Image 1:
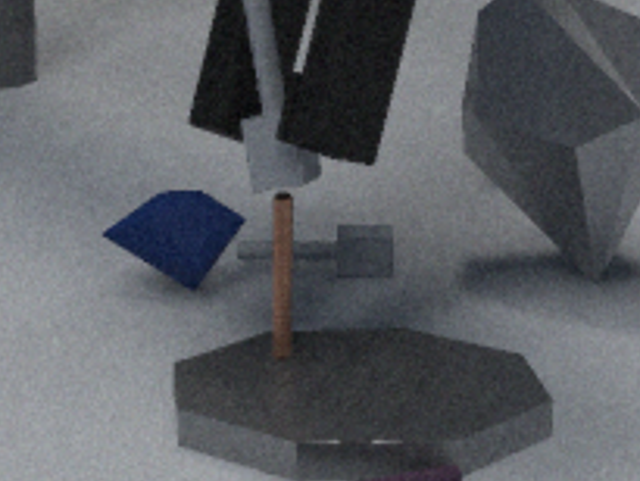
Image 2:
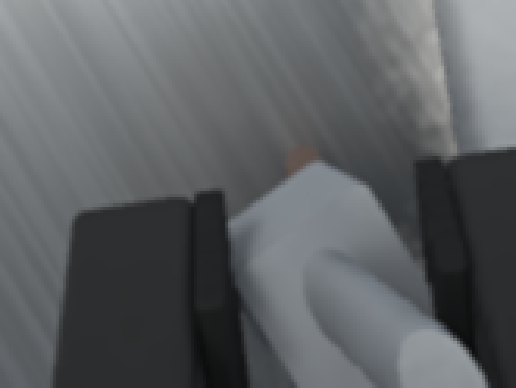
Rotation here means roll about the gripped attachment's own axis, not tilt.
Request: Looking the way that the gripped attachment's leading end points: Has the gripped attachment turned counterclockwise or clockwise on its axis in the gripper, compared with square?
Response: counterclockwise
